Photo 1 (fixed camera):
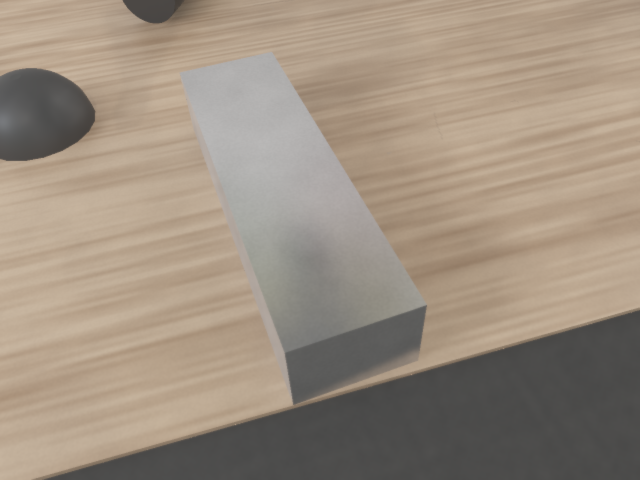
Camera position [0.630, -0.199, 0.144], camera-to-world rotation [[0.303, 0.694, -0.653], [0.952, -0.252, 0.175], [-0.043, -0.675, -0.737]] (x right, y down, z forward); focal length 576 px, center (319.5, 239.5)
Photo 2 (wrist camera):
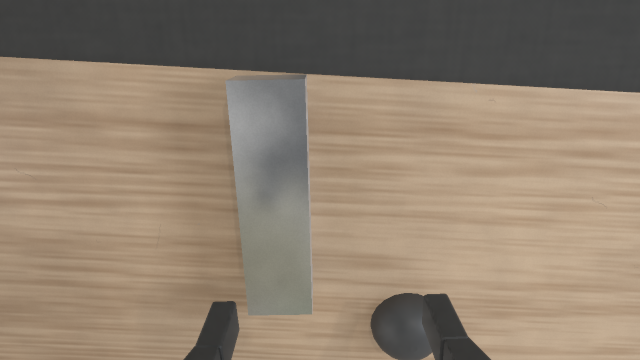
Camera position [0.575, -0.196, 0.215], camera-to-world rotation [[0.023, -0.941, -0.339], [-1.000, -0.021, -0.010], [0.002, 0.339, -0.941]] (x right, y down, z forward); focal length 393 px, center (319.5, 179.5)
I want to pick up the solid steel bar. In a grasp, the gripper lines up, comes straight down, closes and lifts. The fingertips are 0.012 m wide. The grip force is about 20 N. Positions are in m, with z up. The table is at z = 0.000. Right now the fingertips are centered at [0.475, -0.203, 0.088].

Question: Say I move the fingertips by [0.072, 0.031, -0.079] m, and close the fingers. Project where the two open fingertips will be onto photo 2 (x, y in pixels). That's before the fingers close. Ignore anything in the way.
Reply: [200, 99] and [339, 94]

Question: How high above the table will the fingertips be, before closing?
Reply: 0.009 m

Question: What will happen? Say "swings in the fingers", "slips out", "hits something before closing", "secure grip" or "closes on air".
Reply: swings in the fingers
